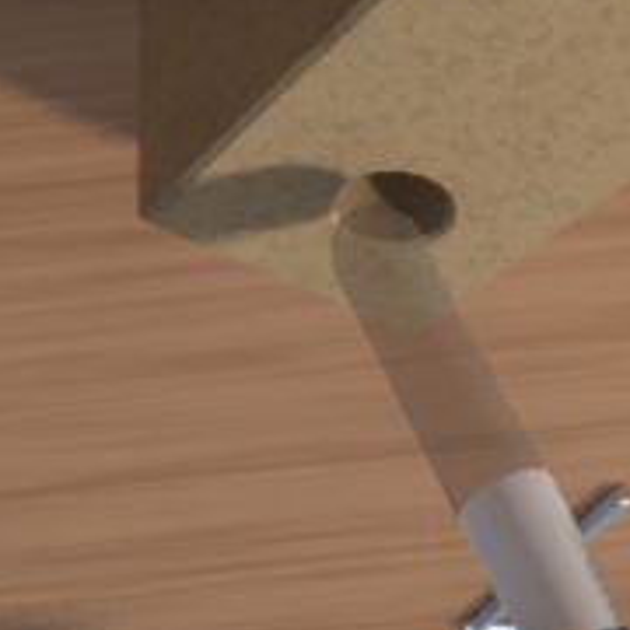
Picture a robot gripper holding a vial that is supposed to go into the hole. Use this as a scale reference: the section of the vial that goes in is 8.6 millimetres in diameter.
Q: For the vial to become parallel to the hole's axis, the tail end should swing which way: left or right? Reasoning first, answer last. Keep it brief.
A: Leading end at (359, 219)
30 mm back along its center line: (498, 485)
If it were straight, that would be at (372, 519)
The difference has a component of 126.8 px right
At about 11.75 px/mm, that's 126.8 / 11.75 = 10.8 mm
Its tail end leans asin(10.8 / 30) = 21° that way, so its leading end points left
Answer: Left
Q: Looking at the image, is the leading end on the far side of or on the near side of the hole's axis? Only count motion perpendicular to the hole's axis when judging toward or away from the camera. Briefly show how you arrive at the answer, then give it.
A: Leading end at (359, 219), hole at (393, 211)
Gap along the axis ≈ 4.0 mm
Pushed straight in, it lands at (357, 182)
Its miss has a component of 29.4 px to the near side
Scale that way ≈ 6.77 px/mm
Offset = 29.4 / 6.77 = 4.3 mm
Answer: Near side
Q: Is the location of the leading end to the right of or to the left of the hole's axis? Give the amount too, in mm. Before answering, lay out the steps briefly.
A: Leading end at (359, 219), hole at (393, 211)
Gap along the axis ≈ 4.0 mm
Pushed straight in, it lands at (357, 182)
Its miss has a component of 34.1 px left
Scale that way ≈ 10.84 px/mm
Offset = 34.1 / 10.84 = 3.1 mm
Answer: Left, 3.1 mm
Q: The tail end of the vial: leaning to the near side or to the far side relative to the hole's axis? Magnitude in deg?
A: Near side, 3°
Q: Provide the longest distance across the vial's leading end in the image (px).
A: 43 px
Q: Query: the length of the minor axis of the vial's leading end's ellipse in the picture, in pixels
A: 27 px
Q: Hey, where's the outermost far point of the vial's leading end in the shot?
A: (360, 233)
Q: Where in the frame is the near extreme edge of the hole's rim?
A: (392, 174)
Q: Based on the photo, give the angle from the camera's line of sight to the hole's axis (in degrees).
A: 54°
